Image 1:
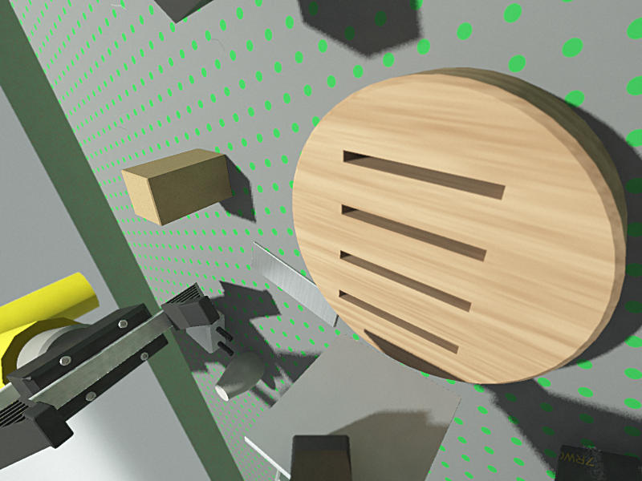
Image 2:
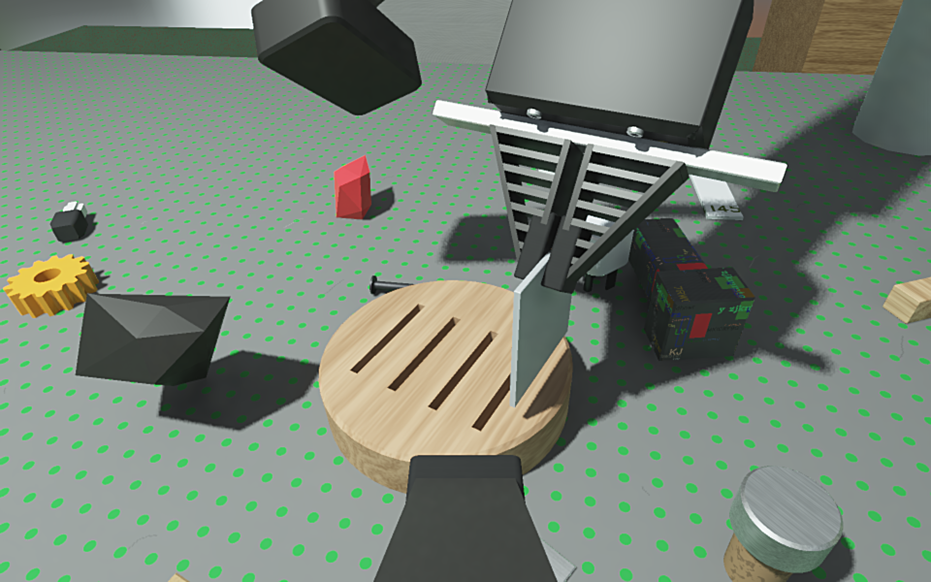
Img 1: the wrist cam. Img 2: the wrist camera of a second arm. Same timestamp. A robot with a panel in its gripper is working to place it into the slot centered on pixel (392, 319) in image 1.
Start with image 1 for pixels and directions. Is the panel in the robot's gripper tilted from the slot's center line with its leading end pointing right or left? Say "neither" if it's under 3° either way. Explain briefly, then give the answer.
Leading end at (395, 363)
30 mm back along its center line: (352, 425)
If it were straight, that would be at (351, 424)
The difference has a component of 1.4 px right
At about 3.4 px/mm, that's 1.4 / 3.4 = 0.4 mm
Its back end leans asin(0.4 / 30) = 1° that way, so its leading end points left
=> neither

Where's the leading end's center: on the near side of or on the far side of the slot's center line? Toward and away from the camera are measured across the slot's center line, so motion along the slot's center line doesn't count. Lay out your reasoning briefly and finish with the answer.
Image 1: leading end at (395, 363), slot at (392, 319)
Image 2: leading end at (540, 366), slot at (507, 385)
Let g be the gap along the axis, d the offset away from image 1's camera, and s the offset to the right in image 1
s ≈ 10.6 mm
In image 1 it looks 11.8 mm out along the axis: 0.74 g + 0.68 d - 0.03 s = 11.8
In image 2 it looks 7.9 mm out along the axis: 0.67 g - 0.53 d + 0.52 s = 7.9
Solving: g = 9.5 mm, d = 7.5 mm
=> Far side

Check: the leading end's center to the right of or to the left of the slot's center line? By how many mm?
Right, 10.6 mm
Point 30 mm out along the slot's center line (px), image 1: (349, 370)
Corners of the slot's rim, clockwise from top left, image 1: (339, 289), (459, 346), (456, 354), (338, 297)
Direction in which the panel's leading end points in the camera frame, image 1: [0.60, -0.42, 0.68]
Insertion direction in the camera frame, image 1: [0.61, -0.42, 0.68]
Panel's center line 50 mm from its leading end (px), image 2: (549, 261)
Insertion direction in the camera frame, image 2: [0.03, 0.79, 0.62]
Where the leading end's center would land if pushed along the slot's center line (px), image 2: (539, 382)
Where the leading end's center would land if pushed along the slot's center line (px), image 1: (407, 347)

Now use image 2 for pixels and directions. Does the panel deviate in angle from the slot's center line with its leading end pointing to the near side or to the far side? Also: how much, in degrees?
Near side, 1°

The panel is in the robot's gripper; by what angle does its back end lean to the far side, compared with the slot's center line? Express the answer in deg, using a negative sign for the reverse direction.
1
